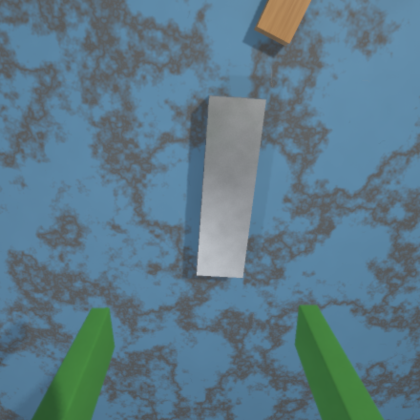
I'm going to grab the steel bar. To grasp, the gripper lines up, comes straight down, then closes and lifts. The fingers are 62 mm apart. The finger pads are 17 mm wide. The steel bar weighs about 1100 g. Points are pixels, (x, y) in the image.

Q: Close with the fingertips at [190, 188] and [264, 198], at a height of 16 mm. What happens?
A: It's held firmly, and lifts cleanly.
